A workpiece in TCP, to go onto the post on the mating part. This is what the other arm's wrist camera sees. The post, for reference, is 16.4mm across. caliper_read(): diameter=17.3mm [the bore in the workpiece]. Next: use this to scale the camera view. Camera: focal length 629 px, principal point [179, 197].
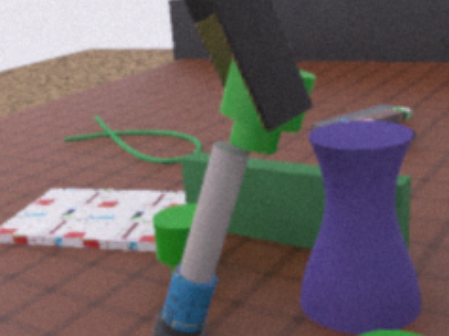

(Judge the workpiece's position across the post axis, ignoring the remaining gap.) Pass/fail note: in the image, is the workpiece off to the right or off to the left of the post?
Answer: Off to the right

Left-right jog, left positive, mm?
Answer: 8.6 mm

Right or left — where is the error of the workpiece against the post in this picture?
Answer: Right

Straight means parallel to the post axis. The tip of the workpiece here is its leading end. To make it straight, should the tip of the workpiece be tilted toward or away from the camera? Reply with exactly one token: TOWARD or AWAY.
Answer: AWAY
